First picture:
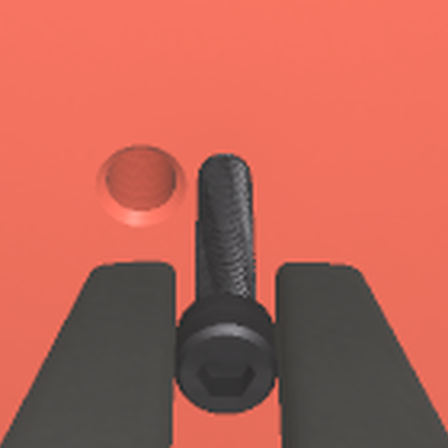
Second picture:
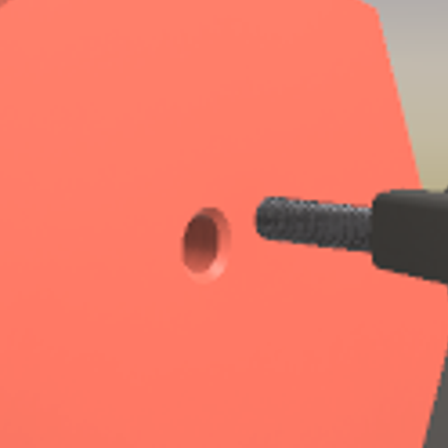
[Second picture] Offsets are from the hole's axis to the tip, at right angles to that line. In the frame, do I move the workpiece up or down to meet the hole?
down
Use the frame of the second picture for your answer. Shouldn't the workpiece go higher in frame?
No
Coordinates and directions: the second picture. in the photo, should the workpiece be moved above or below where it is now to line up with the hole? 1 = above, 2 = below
2
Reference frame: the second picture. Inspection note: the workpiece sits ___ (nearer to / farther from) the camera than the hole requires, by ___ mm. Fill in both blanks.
Farther from, 5.5 mm
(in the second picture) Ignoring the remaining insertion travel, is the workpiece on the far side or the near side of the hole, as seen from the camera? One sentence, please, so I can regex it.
It is on the far side.
